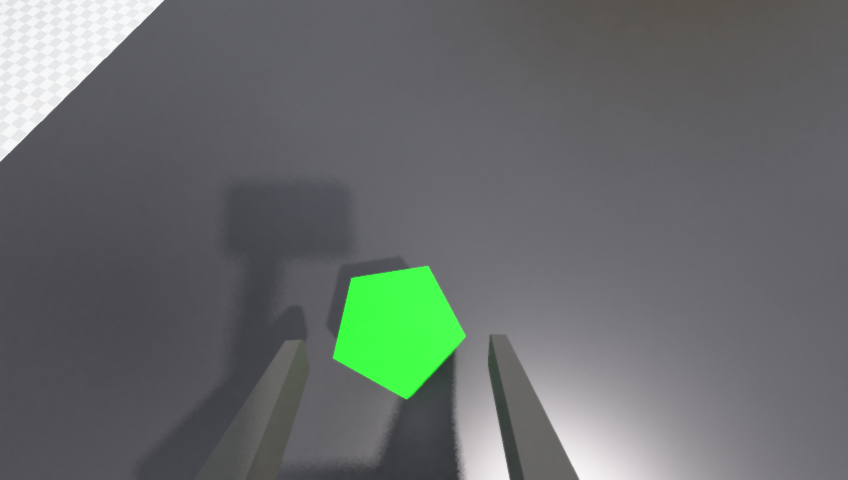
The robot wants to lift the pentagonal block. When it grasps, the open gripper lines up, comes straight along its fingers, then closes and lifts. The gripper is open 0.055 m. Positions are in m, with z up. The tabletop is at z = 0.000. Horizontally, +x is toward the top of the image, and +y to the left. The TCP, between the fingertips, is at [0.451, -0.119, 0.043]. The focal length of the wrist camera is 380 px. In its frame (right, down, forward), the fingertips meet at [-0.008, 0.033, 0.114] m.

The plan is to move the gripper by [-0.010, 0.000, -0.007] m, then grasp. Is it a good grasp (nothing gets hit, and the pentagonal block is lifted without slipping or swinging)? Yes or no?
No

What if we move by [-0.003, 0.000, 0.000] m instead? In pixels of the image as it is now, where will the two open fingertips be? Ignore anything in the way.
[305, 362] and [489, 357]

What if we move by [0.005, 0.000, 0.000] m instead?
[308, 334] and [487, 330]

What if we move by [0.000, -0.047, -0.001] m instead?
[462, 352] and [646, 348]

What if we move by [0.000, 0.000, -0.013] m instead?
[320, 355] and [484, 351]

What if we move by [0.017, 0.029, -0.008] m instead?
[233, 302] and [395, 297]

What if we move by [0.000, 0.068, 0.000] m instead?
[84, 353] and [264, 348]
